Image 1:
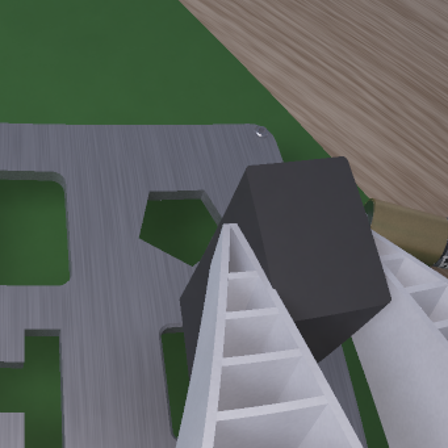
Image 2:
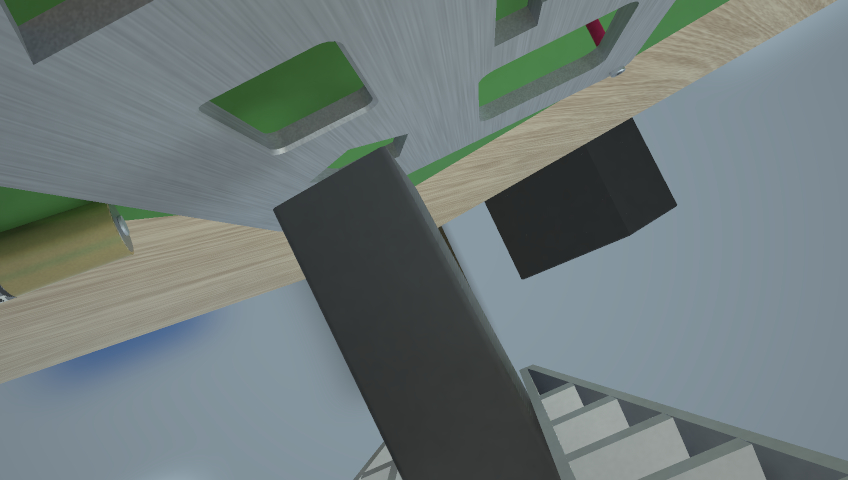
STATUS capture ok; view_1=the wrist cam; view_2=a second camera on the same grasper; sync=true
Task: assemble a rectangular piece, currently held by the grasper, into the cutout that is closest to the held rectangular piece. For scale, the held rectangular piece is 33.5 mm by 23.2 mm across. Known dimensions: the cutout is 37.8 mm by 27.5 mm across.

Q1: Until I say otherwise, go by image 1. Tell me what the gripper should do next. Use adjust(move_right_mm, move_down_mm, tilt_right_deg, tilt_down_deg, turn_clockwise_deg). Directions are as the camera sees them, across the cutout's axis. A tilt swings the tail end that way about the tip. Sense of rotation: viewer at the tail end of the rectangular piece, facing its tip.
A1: adjust(2.3, 1.3, 4, -6, 0)
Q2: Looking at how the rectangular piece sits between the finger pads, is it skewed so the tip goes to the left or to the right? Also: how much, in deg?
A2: Right, 4°
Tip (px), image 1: (226, 346)
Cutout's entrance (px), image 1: (212, 378)
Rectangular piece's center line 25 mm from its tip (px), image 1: (253, 315)
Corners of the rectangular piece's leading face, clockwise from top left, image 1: (179, 296), (256, 288), (275, 397), (192, 409)
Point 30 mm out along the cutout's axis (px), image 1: (245, 337)
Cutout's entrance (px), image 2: (299, 108)
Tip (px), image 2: (353, 197)
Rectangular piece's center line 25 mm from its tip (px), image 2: (409, 305)
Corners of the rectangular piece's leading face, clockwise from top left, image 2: (270, 209), (384, 144), (416, 188), (331, 236)
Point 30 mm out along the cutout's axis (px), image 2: (359, 238)
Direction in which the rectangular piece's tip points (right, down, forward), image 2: [-0.46, -0.86, 0.19]
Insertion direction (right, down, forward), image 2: [-0.42, -0.90, 0.09]
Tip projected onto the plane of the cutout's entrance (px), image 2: (311, 104)
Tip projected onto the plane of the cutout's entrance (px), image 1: (204, 375)
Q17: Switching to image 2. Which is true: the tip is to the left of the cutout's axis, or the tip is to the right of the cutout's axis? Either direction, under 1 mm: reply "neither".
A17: Right
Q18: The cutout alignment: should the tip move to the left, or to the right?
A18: Left
